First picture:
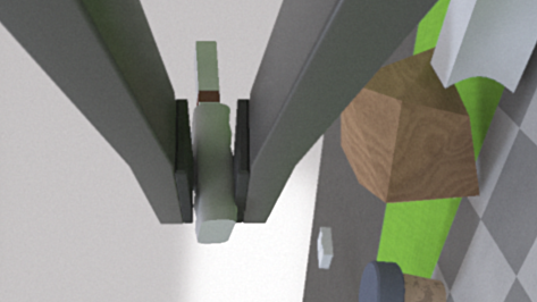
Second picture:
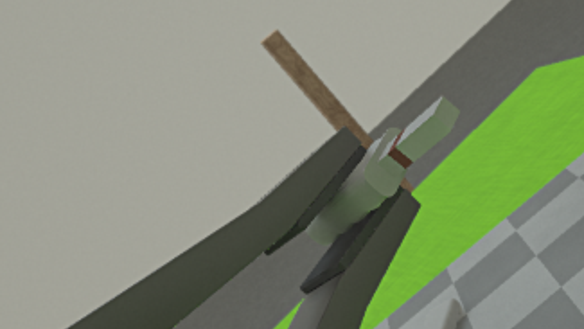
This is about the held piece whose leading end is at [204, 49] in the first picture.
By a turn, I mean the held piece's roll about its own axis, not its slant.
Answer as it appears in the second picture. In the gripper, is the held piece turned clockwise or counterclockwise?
Counterclockwise
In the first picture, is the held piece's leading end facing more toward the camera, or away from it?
Away
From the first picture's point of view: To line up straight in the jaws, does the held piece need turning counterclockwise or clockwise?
Counterclockwise
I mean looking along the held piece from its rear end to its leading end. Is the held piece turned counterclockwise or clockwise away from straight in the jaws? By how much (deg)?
Clockwise, 6°
